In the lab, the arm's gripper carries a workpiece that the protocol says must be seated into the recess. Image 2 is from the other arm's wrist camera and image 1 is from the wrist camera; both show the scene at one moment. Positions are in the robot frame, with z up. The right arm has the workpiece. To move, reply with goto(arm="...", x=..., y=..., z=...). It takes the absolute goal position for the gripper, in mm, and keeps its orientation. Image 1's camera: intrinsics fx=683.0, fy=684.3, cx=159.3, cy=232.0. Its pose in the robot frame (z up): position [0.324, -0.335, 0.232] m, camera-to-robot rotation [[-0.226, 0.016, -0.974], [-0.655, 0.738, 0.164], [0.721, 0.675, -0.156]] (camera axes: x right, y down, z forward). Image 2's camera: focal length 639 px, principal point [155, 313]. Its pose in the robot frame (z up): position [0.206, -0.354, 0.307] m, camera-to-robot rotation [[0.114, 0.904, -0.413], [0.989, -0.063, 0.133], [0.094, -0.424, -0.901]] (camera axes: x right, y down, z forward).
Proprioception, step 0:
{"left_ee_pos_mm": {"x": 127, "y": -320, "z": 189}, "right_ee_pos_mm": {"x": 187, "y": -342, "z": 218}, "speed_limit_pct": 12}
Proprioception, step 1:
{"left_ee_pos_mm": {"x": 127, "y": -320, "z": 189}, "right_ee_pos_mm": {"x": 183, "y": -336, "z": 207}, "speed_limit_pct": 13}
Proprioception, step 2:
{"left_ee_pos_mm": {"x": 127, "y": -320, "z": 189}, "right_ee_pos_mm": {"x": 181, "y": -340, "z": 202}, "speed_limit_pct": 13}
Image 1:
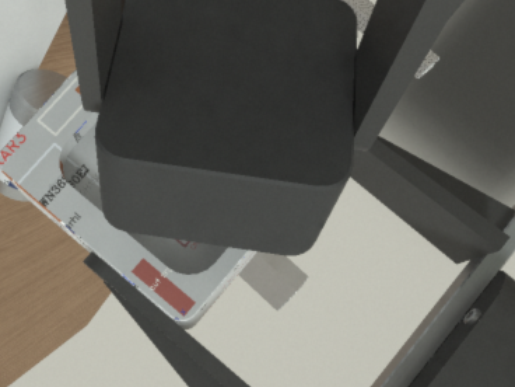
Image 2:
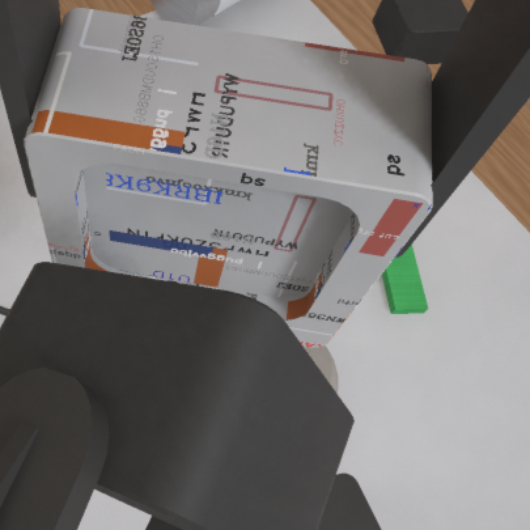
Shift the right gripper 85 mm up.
goto(arm="right", x=181, y=-340, z=287)

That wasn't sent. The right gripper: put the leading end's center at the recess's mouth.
goto(arm="right", x=157, y=-333, z=190)
